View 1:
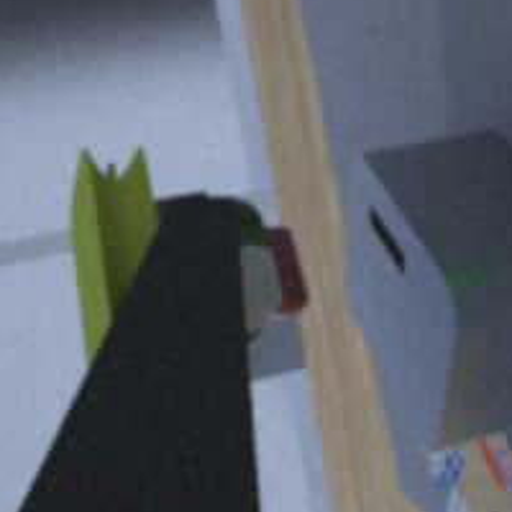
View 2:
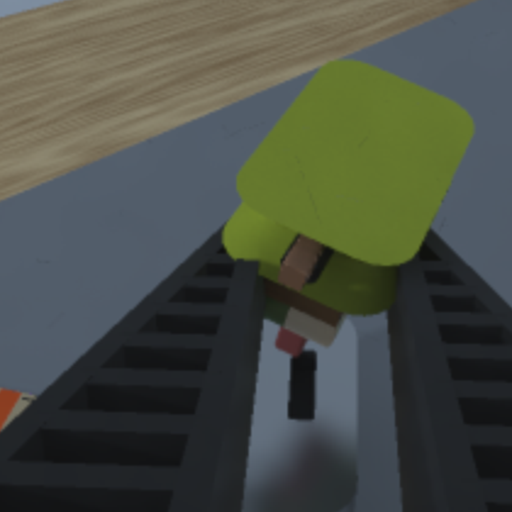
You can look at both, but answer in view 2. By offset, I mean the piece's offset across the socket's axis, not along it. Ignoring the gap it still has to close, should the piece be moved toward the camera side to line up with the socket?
No
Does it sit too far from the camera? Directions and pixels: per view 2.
No.
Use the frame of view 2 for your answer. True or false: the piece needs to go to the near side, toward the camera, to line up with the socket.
False
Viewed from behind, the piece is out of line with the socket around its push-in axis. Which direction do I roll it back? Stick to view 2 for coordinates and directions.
Counterclockwise
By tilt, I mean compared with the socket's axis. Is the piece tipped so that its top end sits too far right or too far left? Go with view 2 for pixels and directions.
right
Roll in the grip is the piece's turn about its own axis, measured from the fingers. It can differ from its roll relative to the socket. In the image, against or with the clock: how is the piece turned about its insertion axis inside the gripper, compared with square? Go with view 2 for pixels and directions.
with the clock
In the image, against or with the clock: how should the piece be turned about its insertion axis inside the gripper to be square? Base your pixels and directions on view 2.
against the clock
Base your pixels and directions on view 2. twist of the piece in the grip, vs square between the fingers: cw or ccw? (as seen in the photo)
cw
